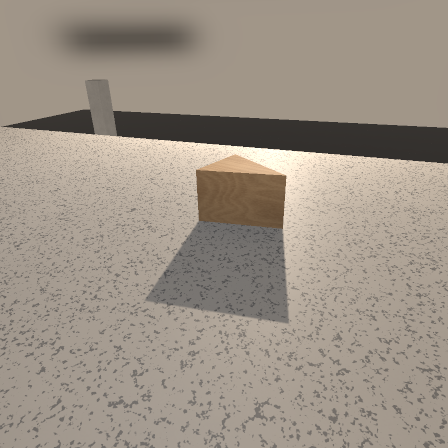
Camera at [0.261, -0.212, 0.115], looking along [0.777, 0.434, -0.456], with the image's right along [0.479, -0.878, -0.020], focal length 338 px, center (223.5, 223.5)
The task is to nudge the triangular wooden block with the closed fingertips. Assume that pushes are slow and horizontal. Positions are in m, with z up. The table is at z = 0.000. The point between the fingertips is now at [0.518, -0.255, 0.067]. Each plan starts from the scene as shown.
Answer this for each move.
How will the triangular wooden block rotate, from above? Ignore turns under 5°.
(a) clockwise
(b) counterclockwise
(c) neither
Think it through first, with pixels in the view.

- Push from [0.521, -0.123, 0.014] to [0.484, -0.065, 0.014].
Center of mass: [238, 191]
Path: [280, 183] to [199, 186]
Looking along the push, its line passes 0.031 m right of the center of mass.
Pushing on the right turns it counterclockwise.
Answer: b

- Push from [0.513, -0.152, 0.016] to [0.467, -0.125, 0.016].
Center of mass: [238, 191]
Path: [312, 189] to [258, 204]
Looking along the push, its line passes 0.020 m left of the center of mass.
Pushing on the left turns it clockwise.
Answer: a
